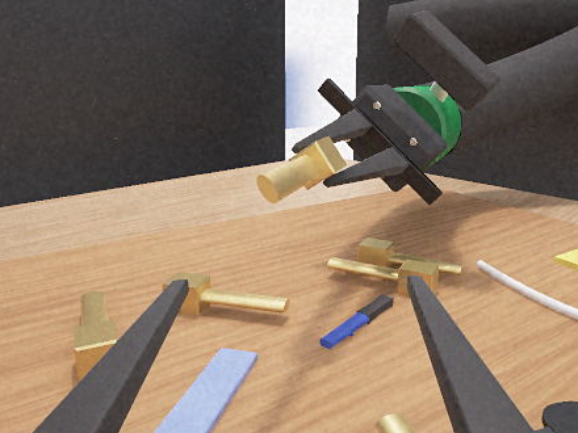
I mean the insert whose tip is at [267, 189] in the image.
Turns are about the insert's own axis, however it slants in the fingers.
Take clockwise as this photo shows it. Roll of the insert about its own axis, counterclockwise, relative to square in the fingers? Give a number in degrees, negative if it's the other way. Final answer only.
-14.1
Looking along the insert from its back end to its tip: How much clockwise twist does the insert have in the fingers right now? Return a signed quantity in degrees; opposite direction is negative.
-14.1
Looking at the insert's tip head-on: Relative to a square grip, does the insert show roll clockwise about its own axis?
yes
